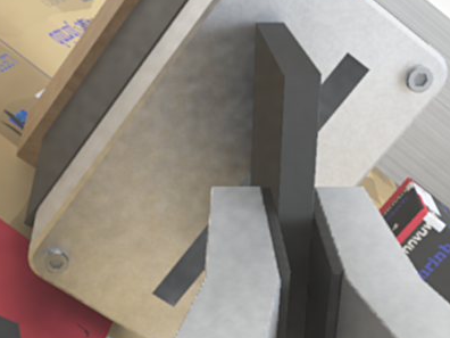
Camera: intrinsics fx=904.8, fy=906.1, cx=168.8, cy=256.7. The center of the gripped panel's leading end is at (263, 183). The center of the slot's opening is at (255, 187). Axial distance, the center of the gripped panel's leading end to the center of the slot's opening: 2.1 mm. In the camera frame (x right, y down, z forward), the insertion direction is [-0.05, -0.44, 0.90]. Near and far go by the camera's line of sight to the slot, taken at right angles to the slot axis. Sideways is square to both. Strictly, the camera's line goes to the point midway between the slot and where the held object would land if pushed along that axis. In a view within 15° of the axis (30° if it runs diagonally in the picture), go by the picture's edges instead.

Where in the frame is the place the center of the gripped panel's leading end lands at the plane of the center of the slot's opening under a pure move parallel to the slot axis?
(261, 179)
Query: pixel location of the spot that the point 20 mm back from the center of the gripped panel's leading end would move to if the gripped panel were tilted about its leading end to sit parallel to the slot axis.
(280, 227)
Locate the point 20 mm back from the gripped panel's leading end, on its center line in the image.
(273, 220)
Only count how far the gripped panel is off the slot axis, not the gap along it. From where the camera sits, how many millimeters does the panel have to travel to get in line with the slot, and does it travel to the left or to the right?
1.7 mm, to the left
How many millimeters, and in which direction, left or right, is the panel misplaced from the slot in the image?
1.7 mm, right
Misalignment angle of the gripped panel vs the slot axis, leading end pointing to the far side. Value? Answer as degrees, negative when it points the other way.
+5
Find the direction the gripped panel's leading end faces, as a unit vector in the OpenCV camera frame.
[0.01, -0.39, 0.92]
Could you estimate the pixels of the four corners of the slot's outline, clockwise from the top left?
(347, 51), (370, 69), (173, 307), (151, 293)
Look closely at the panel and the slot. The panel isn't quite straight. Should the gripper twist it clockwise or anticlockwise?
clockwise
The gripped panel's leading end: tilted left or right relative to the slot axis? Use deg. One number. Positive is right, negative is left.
+2
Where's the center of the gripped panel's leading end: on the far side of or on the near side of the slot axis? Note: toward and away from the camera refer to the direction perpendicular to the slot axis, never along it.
Near side
